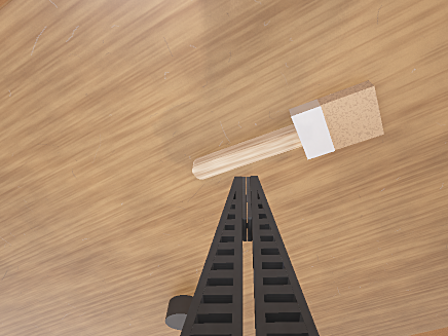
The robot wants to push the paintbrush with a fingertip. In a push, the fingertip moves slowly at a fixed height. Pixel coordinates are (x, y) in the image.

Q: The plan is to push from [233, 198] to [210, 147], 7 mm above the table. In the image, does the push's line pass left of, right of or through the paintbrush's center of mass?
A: Left of it

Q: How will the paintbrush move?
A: It slides, and turns clockwise by about 20° (seen from above).
